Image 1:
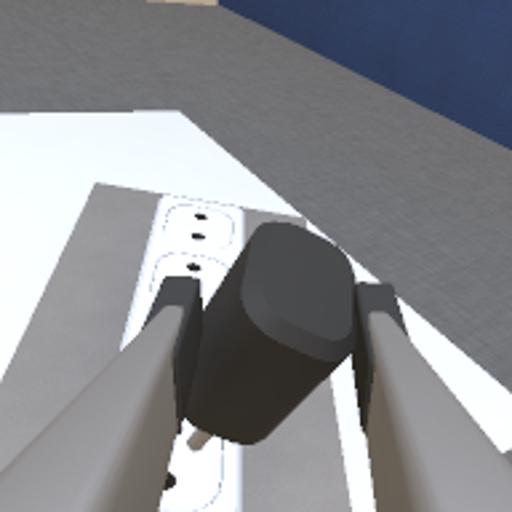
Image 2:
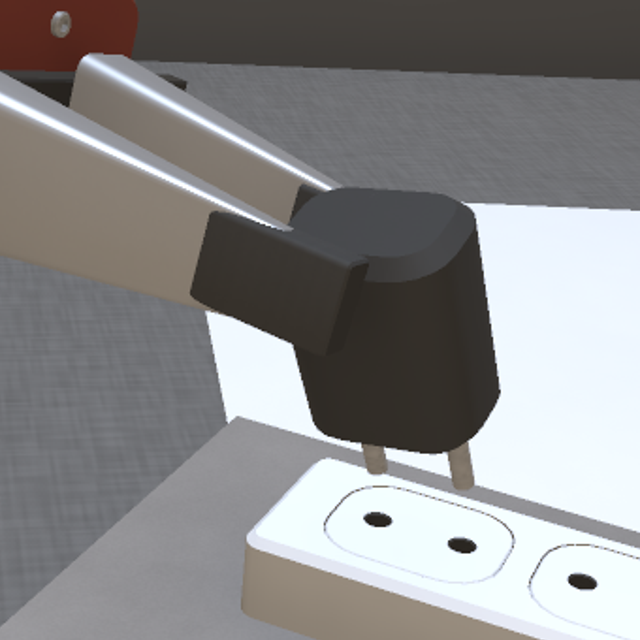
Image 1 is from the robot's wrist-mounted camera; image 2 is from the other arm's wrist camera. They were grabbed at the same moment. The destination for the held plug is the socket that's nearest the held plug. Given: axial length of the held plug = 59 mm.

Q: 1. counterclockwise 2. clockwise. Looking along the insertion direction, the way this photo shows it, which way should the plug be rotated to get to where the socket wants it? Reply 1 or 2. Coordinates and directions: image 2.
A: 1

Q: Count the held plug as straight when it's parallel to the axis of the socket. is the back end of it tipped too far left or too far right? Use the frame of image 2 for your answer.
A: left

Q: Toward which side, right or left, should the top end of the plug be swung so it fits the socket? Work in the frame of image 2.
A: right

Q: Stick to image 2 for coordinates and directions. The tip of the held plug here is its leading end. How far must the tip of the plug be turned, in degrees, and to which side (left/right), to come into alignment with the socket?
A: 15.5 degrees, left

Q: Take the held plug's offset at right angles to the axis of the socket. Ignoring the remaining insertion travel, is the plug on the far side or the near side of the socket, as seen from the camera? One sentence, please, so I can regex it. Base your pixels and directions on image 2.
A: It is on the near side.

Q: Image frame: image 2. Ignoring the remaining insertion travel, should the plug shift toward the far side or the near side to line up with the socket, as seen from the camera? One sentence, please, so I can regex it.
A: It should shift toward the far side.

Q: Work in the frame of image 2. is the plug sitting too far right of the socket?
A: no

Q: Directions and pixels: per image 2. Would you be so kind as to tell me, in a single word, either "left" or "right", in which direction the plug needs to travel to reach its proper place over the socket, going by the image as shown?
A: right

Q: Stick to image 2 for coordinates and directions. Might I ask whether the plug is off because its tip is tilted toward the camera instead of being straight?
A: No
